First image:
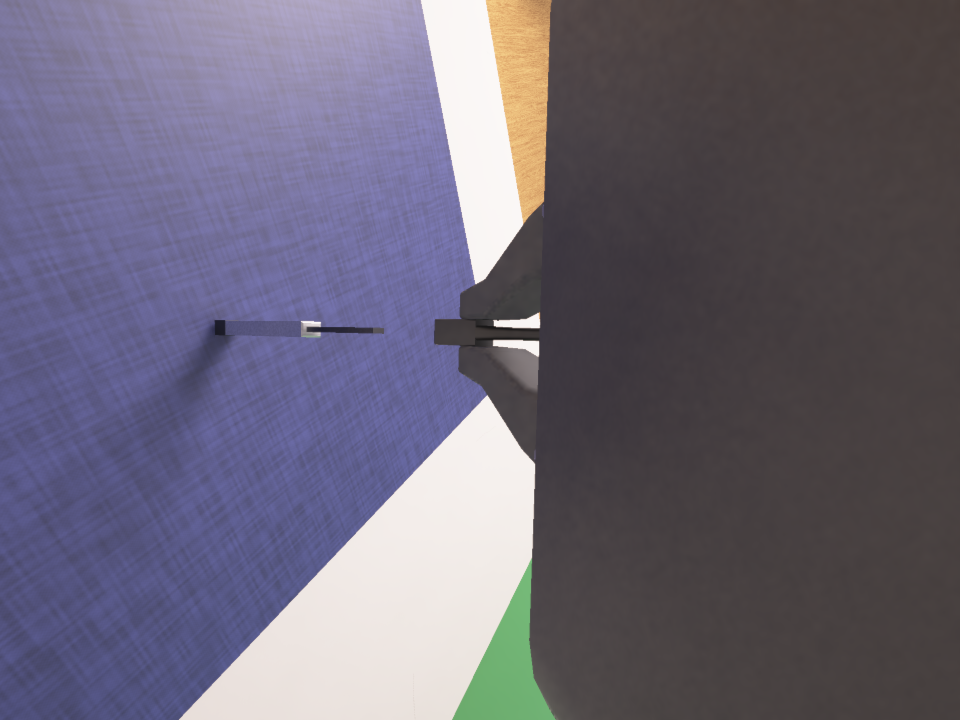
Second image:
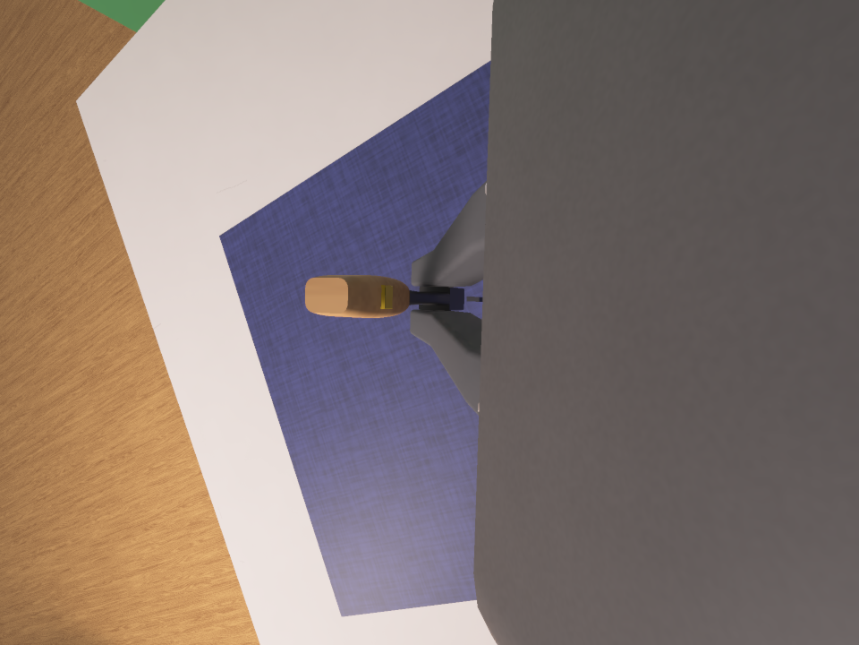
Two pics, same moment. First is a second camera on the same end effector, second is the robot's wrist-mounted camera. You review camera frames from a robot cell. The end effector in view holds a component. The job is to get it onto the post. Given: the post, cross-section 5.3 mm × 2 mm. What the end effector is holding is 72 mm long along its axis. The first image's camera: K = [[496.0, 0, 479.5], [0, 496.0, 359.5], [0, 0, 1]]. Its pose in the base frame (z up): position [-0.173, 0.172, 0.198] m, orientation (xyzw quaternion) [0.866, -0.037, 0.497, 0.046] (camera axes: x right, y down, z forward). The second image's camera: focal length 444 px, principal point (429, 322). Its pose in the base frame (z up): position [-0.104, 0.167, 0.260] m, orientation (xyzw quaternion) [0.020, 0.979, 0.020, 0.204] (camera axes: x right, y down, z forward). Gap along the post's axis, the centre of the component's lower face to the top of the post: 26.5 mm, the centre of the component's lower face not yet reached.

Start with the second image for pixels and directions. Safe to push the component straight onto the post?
Yes. It's lined up and straight, so guide it straight on.
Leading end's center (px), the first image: (444, 332)
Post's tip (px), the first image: (378, 330)
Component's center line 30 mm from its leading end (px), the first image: (533, 334)
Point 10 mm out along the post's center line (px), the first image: (402, 331)
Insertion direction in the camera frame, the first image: [-0.86, -0.04, 0.50]
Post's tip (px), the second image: (472, 299)
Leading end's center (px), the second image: (449, 298)
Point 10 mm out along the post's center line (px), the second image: (464, 299)
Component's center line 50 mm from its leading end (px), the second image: (379, 296)
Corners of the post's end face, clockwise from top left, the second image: (466, 296), (479, 296), (479, 301), (466, 301)
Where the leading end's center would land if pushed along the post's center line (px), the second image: (472, 299)
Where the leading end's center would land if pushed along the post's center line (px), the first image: (378, 330)

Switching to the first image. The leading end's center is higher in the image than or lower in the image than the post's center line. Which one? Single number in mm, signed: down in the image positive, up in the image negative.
0.1
